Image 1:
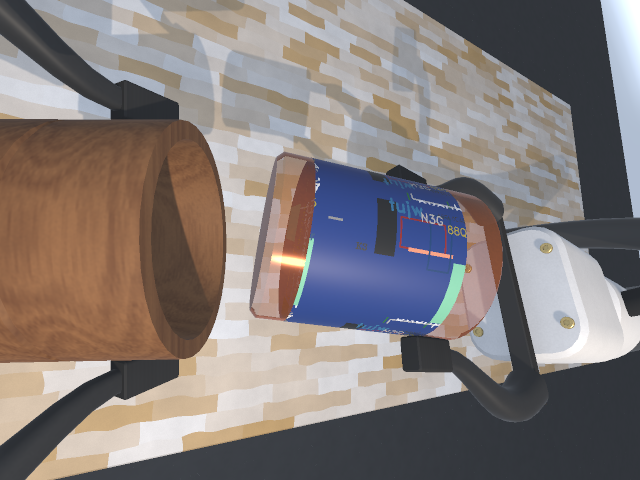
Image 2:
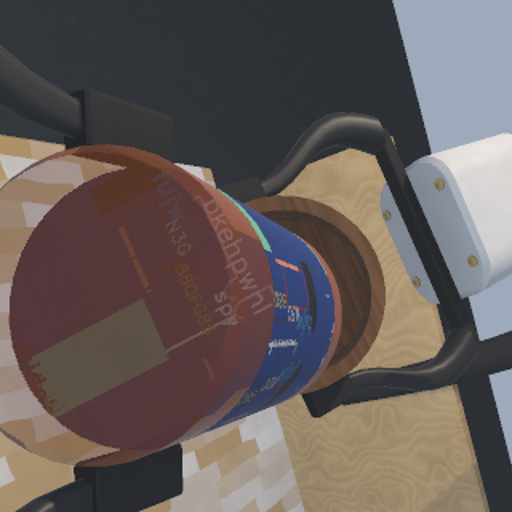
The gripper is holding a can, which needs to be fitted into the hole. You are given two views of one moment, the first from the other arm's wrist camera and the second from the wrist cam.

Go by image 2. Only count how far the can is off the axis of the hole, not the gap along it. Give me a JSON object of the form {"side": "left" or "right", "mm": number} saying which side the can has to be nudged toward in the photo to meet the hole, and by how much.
{"side": "right", "mm": 7.5}

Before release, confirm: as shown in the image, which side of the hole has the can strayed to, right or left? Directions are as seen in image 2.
Left

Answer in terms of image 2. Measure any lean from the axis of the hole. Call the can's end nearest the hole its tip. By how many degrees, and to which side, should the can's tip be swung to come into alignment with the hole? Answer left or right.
14 degrees, left

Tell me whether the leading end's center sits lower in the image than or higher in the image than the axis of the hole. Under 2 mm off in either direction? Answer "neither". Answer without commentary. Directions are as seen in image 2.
lower

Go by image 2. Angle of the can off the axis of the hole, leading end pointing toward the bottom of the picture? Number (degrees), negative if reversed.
5

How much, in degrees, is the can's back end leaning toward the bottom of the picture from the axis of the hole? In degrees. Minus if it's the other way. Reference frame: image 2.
-5
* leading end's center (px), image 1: (262, 233)
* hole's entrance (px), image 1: (197, 239)
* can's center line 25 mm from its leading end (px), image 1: (336, 246)
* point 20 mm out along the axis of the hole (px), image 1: (266, 238)
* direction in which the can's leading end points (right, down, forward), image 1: [-0.96, -0.17, -0.22]
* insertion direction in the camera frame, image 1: [-1.00, 0.01, -0.03]
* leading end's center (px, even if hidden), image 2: (254, 315)
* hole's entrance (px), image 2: (286, 296)
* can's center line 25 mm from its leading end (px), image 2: (214, 312)
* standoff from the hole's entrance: 17.5 mm
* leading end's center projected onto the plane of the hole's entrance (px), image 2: (262, 312)
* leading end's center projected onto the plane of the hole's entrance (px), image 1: (207, 233)

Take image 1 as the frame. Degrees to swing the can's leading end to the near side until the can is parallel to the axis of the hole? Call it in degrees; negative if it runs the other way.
-11

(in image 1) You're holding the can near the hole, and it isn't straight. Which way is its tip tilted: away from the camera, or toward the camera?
toward
